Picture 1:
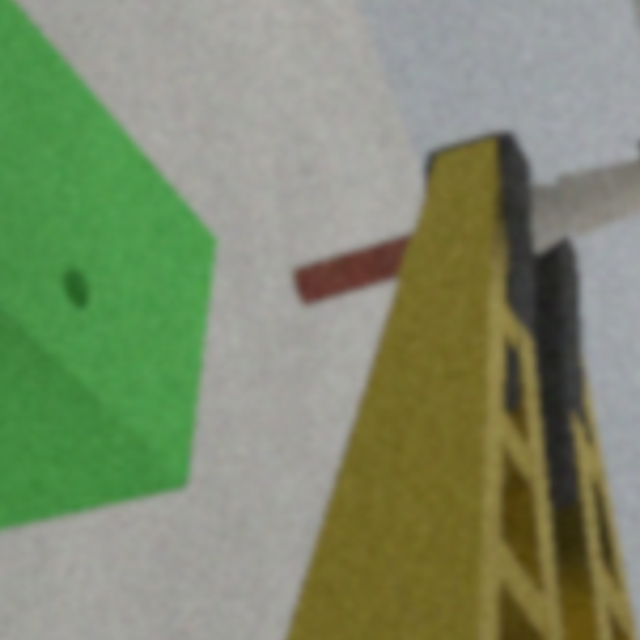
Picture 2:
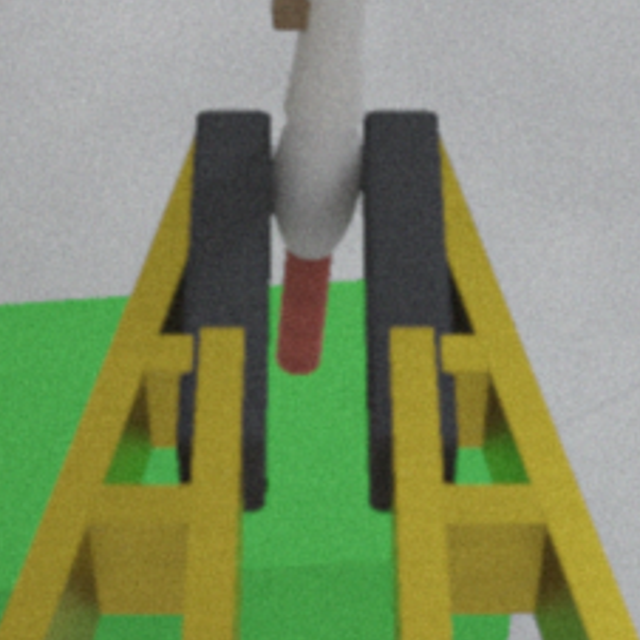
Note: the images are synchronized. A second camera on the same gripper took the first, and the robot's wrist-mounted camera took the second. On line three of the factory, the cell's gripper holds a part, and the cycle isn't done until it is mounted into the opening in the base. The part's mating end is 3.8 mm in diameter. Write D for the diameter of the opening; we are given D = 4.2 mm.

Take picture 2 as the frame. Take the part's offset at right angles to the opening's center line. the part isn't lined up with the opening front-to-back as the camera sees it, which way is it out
forward, toward the camera
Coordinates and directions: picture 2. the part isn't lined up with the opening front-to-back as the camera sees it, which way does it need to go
back, away from the camera
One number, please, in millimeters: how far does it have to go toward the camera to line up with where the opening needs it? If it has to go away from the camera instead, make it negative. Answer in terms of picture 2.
-2.8 mm
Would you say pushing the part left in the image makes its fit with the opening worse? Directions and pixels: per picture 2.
No
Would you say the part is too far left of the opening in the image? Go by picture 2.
No
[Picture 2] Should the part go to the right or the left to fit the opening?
It should go to the left.
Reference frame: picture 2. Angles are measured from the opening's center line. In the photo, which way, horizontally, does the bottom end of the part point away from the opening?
Left
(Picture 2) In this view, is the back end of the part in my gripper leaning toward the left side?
No
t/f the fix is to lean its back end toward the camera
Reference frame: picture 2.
true
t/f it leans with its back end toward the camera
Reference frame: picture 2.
false
